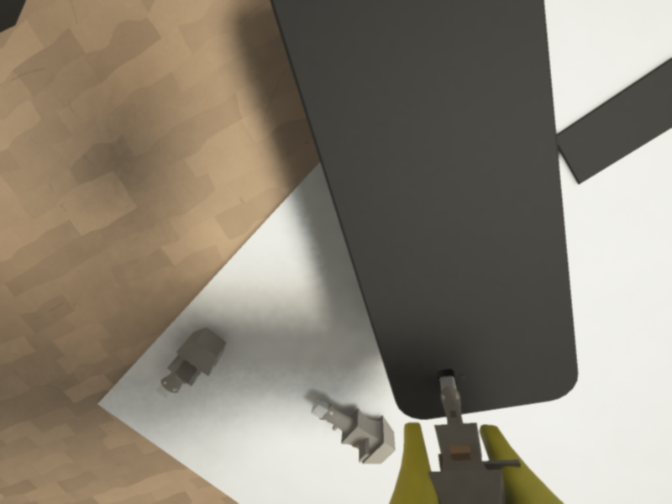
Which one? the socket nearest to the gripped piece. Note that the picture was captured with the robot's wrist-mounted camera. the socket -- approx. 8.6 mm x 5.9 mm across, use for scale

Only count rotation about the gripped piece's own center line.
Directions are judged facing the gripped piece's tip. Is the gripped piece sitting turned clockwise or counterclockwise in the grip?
clockwise

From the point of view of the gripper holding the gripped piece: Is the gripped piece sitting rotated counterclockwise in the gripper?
yes
